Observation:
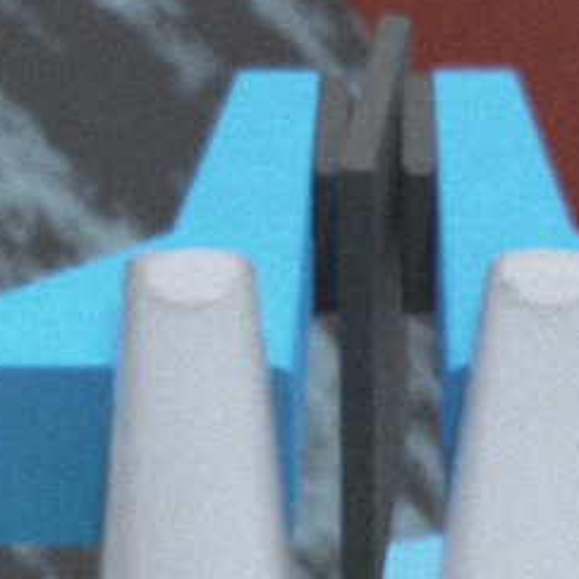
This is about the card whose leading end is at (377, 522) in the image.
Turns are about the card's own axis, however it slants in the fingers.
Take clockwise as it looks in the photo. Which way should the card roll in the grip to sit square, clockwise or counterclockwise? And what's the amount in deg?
counterclockwise, 5 degrees
